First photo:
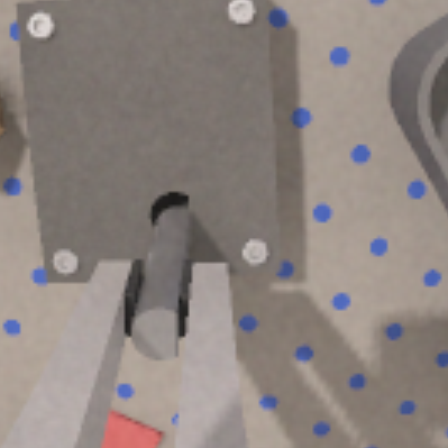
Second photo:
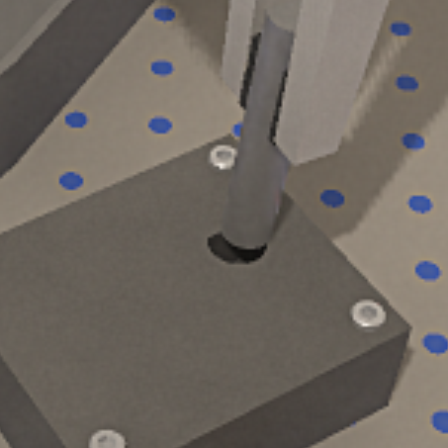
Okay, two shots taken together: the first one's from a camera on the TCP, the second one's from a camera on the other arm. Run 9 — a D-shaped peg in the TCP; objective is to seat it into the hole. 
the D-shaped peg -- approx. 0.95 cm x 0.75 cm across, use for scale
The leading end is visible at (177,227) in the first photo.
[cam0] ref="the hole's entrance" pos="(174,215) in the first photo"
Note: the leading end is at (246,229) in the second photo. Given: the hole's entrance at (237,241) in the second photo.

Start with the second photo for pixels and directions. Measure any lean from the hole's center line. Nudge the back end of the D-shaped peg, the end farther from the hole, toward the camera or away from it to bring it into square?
Toward the camera

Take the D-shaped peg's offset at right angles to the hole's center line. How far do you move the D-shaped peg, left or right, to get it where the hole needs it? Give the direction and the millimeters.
1.2 mm left

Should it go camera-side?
Yes.

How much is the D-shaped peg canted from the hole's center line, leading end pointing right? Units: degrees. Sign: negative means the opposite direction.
-2

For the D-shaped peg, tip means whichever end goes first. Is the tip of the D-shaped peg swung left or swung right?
It's swung left.

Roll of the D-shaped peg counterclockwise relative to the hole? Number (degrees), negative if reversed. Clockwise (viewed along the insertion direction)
-4
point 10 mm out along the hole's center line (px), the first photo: (171,228)
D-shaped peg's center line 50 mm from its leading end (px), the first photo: (160,334)
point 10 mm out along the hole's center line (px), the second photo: (243,204)
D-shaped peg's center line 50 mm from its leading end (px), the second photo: (296,13)
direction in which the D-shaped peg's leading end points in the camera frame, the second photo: [-0.07, 0.68, 0.73]
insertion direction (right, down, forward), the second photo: [-0.02, 0.66, 0.75]
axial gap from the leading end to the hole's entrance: 1.5 mm
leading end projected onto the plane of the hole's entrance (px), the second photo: (245,234)
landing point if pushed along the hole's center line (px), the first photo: (177,225)
